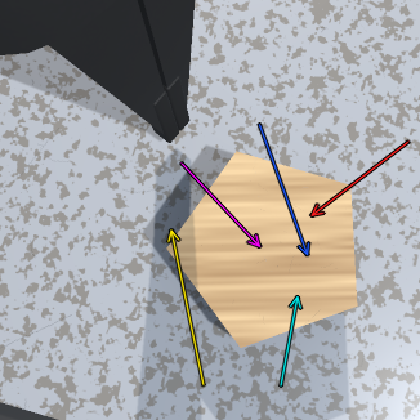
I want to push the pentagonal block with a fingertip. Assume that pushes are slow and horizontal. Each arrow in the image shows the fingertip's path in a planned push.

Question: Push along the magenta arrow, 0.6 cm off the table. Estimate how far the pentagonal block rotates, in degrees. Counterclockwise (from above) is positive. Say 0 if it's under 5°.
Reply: 0
